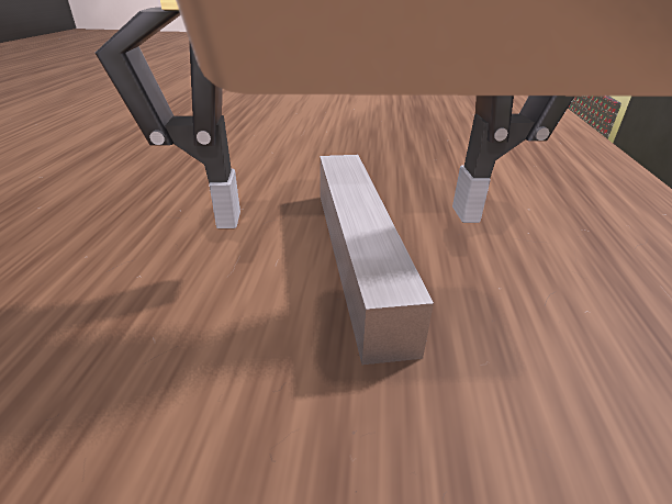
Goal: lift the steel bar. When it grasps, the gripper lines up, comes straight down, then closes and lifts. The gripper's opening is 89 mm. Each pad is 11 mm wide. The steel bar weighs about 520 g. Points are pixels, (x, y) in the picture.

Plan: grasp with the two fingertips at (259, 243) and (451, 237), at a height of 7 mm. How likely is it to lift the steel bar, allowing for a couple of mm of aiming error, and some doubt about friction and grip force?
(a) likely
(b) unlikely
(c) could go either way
a
